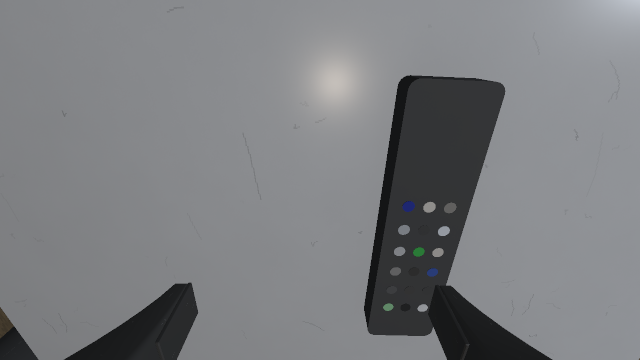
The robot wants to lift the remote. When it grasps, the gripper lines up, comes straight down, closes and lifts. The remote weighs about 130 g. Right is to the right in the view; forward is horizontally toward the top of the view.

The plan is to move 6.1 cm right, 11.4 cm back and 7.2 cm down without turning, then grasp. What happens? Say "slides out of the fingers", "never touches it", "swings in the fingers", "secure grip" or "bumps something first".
slides out of the fingers

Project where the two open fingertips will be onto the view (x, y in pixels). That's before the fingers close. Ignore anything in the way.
[339, 331] and [451, 331]

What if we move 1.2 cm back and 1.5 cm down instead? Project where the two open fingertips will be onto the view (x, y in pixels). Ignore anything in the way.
[214, 290] and [414, 291]

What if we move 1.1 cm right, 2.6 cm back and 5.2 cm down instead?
[258, 257] and [409, 258]

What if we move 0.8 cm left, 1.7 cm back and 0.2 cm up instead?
[180, 334] and [404, 335]

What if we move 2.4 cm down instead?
[216, 254] and [411, 256]
